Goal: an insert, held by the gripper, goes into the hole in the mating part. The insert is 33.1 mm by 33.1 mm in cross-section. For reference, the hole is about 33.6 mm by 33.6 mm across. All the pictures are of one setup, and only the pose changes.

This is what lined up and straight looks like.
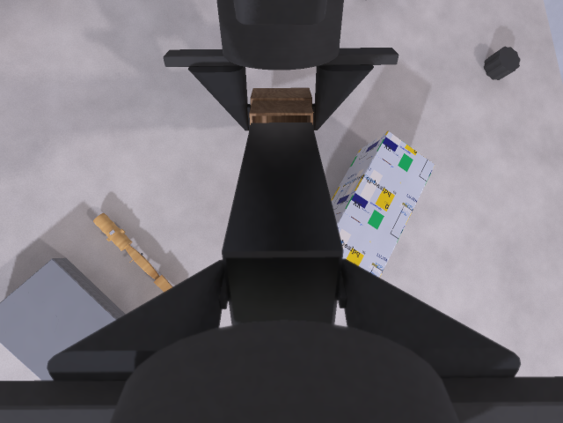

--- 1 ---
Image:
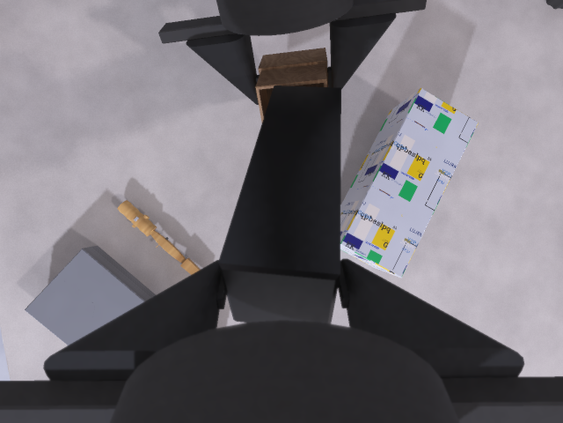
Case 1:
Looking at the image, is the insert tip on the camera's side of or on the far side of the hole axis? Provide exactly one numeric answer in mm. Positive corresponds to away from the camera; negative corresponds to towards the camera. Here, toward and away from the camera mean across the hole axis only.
-2
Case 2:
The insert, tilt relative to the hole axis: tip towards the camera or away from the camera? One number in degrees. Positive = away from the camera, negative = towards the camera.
-6
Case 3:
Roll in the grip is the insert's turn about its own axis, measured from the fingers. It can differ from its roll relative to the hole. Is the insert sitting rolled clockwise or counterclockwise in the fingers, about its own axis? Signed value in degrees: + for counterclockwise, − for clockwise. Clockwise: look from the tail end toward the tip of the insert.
+1
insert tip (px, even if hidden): (306, 115)
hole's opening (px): (294, 117)
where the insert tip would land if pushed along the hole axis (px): (306, 113)
